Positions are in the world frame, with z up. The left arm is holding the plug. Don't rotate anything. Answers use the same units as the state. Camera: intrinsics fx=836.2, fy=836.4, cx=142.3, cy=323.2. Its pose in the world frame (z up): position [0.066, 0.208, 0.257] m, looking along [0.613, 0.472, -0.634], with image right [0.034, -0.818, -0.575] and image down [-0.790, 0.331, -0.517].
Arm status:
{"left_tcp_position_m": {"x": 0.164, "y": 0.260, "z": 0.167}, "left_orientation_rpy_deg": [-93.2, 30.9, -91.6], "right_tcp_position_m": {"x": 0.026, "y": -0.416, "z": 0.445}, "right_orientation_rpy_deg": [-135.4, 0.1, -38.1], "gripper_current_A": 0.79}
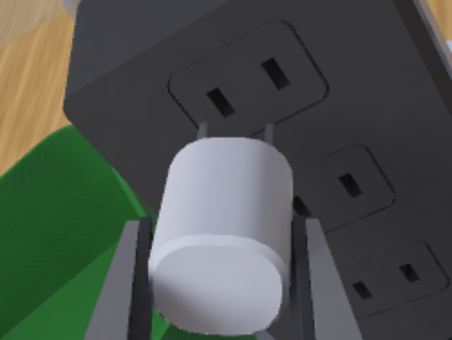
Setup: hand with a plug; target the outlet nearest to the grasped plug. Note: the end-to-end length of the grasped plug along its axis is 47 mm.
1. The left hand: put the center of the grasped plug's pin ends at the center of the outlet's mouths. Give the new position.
{"x": 0.176, "y": 0.257, "z": 0.167}
